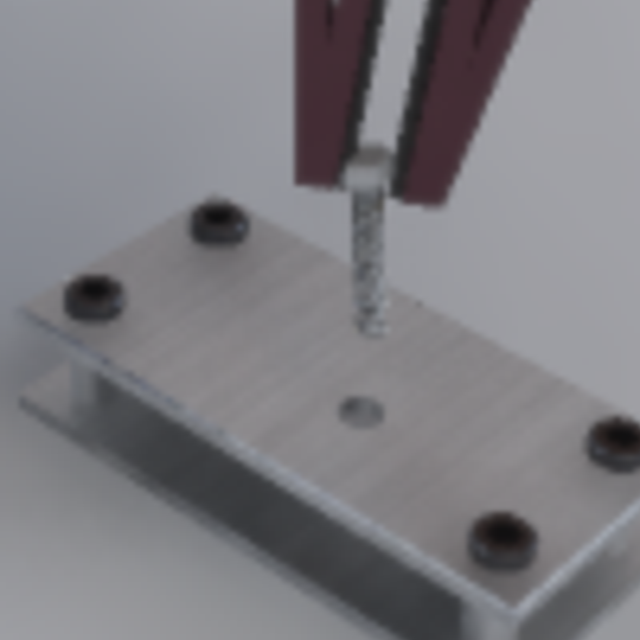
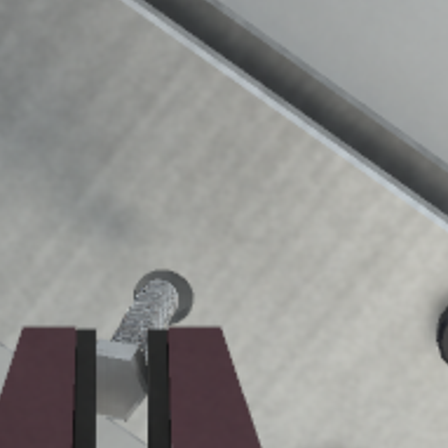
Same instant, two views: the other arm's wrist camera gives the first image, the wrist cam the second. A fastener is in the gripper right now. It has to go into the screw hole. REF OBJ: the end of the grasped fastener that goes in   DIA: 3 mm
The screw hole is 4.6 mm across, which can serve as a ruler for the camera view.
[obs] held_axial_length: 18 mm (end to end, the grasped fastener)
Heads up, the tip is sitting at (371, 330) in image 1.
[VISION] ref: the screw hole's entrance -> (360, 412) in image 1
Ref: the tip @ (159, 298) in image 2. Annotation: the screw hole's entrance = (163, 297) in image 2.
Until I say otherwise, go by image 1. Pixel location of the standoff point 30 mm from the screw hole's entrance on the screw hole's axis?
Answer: (386, 136)
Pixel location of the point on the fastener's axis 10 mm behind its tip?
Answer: (368, 234)
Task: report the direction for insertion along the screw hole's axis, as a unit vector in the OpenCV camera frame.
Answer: [-0.04, 0.78, 0.63]
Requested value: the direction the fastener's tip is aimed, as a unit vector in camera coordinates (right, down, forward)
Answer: [0.06, 0.84, 0.54]
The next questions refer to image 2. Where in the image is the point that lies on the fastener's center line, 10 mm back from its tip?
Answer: (132, 345)
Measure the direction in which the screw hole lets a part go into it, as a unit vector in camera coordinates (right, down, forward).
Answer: [0.09, -0.27, 0.96]
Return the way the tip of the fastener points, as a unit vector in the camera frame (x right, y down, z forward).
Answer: [0.20, -0.16, 0.97]
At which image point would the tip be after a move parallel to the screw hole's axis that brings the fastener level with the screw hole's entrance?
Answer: (166, 257)
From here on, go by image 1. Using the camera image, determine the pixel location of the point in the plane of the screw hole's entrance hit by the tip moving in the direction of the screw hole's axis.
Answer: (365, 390)
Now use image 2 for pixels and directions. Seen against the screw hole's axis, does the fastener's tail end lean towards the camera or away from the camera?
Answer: towards
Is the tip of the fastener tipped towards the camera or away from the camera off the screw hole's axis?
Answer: away
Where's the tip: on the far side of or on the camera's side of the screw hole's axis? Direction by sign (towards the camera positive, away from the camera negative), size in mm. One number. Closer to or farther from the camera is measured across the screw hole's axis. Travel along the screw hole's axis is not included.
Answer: 3
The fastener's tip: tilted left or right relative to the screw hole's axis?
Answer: right
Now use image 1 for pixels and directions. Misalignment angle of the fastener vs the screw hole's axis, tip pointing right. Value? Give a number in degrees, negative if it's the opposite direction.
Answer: 6
